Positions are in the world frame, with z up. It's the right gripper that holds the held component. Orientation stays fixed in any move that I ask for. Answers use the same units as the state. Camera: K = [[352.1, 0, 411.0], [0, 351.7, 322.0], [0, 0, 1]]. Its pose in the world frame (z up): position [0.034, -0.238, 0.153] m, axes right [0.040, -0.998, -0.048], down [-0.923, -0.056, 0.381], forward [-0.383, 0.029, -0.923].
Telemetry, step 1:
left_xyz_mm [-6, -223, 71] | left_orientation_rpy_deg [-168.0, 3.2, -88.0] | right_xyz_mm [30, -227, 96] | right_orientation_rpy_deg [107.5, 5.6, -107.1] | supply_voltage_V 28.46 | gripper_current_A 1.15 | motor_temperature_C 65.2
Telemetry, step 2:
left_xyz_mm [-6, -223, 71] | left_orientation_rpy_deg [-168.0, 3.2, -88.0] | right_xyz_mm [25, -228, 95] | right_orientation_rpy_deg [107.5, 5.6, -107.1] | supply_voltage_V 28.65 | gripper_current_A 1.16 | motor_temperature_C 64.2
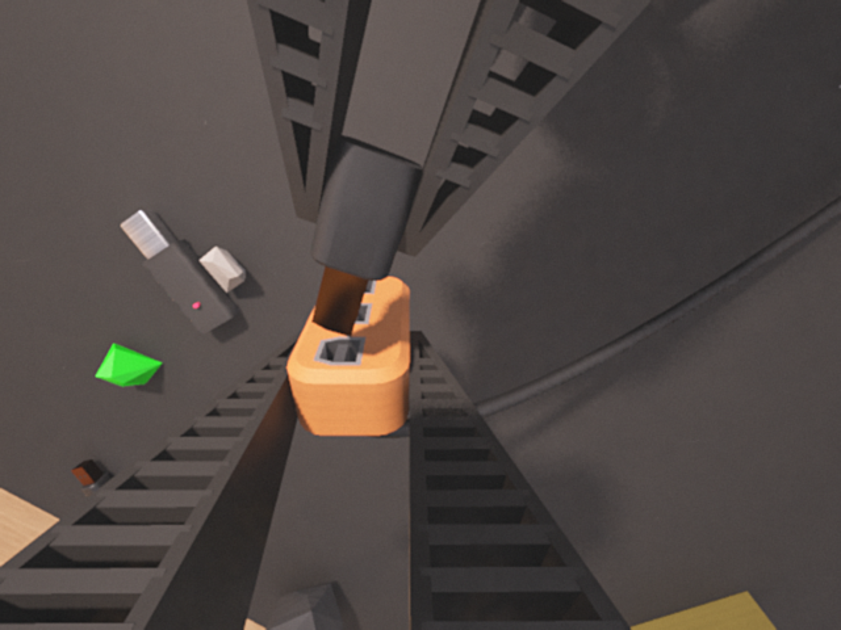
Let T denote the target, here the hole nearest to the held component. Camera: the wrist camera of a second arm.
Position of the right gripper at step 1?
[30, -227, 96]
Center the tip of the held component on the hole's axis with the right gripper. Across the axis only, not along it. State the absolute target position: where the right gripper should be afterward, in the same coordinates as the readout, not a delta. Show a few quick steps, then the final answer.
Now at [25, -228, 95]
Move by [1, 1, -4]
x: 25 + 1 = 26
y: -228 + 1 = -227
z: 95 - 4 = 91
Final answer: [26, -227, 91]
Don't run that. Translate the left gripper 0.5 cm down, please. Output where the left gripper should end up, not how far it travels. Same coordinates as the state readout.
[-6, -223, 66]
